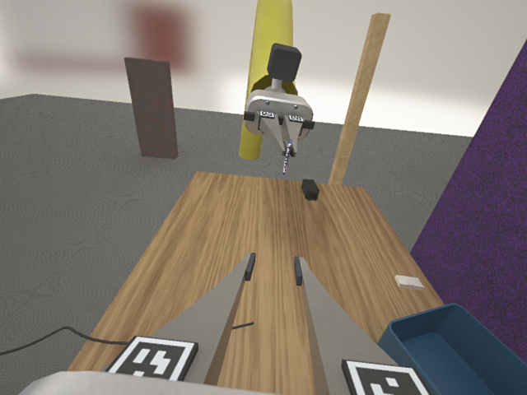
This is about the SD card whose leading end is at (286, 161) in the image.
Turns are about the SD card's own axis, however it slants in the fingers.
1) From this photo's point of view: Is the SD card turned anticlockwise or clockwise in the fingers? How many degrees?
0 degrees
